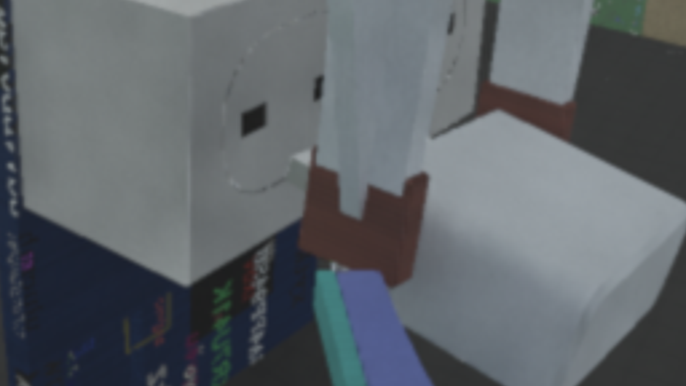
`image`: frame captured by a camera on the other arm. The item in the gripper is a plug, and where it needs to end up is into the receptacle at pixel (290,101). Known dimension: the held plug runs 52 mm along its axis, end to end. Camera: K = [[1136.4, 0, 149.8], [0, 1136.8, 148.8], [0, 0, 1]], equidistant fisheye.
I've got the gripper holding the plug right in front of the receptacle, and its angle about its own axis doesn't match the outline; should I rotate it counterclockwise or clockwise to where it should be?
Rotate it 6° counterclockwise.
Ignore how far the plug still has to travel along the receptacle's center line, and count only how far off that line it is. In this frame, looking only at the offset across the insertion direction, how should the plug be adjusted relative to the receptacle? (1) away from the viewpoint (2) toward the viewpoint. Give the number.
1
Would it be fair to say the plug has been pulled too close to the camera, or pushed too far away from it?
pulled
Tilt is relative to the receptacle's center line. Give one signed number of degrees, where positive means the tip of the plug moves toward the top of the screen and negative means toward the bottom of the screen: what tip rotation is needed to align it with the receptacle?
-8
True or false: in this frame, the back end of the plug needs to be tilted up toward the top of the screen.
True
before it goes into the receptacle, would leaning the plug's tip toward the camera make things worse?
yes
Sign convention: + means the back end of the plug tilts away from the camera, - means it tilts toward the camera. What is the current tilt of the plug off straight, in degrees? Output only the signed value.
+4
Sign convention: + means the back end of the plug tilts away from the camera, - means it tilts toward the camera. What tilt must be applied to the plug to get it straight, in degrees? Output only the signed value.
-4
